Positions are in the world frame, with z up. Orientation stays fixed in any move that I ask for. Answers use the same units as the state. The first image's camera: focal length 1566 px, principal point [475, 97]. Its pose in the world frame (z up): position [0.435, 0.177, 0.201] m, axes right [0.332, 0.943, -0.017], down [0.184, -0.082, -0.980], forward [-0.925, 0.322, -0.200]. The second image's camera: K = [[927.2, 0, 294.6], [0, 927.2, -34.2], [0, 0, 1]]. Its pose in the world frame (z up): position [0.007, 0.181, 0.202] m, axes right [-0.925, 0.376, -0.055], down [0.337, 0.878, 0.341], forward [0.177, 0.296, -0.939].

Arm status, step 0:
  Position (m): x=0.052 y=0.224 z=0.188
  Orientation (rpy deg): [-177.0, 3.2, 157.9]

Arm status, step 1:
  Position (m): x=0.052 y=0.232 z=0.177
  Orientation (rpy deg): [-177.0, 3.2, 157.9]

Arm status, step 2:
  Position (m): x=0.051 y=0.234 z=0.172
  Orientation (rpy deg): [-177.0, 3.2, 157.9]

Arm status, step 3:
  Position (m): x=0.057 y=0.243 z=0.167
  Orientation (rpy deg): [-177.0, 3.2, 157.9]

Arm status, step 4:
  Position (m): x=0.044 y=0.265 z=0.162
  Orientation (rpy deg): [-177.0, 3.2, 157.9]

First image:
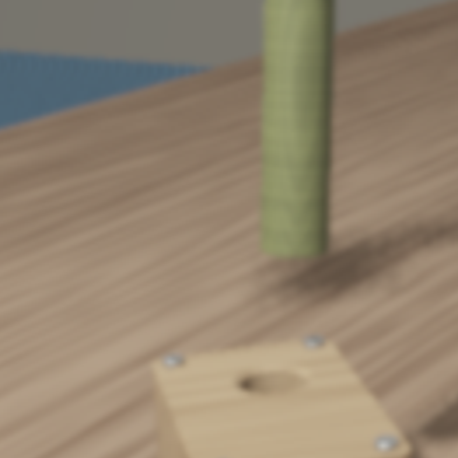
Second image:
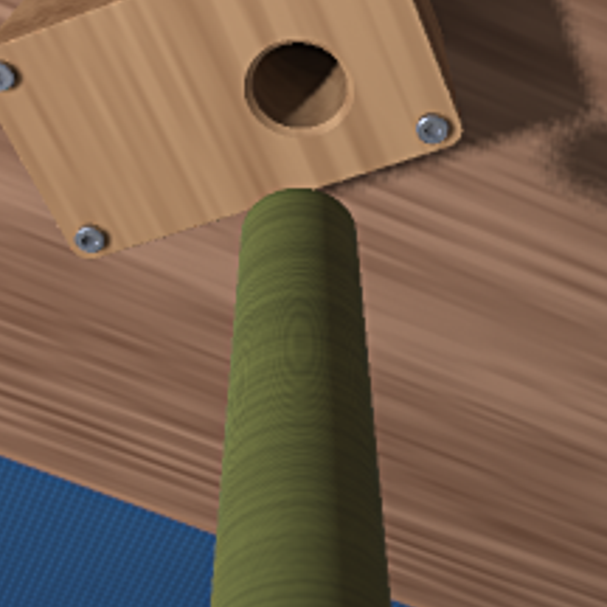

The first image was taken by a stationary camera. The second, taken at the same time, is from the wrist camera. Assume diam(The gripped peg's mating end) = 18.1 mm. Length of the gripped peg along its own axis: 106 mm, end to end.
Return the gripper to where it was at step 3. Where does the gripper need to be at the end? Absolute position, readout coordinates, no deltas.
x=0.057 y=0.243 z=0.167
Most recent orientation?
[-177.0, 3.2, 157.9]
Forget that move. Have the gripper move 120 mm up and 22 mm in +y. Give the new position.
x=0.044 y=0.287 z=0.282
